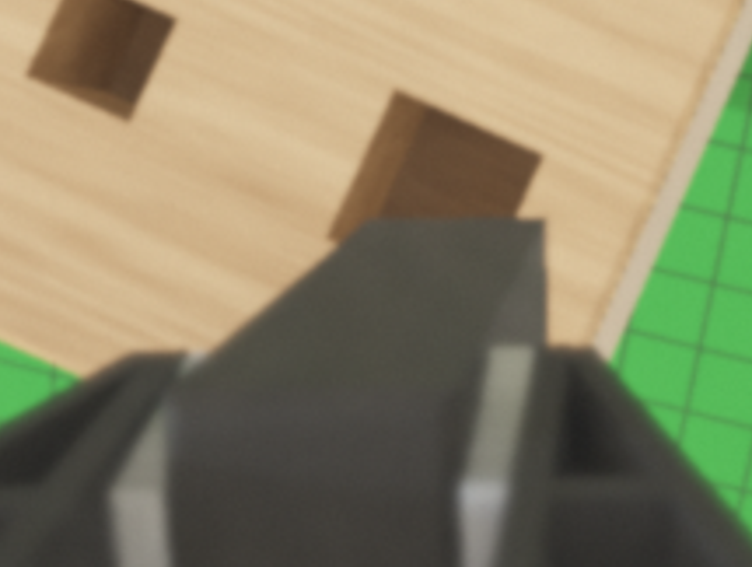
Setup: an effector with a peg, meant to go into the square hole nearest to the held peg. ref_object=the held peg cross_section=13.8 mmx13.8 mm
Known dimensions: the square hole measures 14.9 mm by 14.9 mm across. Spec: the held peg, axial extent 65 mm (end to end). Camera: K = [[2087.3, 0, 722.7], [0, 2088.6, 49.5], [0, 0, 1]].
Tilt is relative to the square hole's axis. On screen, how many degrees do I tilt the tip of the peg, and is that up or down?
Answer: 6.7°, down
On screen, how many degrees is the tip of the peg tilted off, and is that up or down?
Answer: 6.7°, up
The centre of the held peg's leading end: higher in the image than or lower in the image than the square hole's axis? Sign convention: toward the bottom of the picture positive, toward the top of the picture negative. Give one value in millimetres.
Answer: 8.4
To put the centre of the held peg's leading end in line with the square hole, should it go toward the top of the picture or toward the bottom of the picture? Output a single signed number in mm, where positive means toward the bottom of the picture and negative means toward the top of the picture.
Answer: -8.4
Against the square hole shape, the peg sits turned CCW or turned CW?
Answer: CCW
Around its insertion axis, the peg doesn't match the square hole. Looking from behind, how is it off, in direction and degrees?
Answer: Counter-clockwise by 24.6°
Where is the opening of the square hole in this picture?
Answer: (435, 196)
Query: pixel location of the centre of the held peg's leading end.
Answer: (460, 305)
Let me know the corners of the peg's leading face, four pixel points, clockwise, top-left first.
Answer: (380, 228), (537, 226), (539, 381), (383, 383)
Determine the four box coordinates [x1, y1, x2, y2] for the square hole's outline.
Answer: [324, 87, 545, 306]
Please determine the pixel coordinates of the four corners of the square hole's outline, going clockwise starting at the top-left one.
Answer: (394, 87), (545, 154), (476, 306), (324, 238)
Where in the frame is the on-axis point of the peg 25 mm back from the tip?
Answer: (419, 369)
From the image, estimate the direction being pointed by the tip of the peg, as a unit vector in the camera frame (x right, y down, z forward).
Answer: [-0.02, -0.05, 1.00]
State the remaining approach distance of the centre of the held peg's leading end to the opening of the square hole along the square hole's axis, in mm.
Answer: Hard to tell from nearly end-on: about 7 to 27 mm. A side view would help.
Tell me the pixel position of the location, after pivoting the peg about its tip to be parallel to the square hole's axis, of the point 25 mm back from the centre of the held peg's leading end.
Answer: (421, 324)
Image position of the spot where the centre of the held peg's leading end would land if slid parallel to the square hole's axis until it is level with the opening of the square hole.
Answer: (488, 291)
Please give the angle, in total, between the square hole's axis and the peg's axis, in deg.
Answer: 6.8
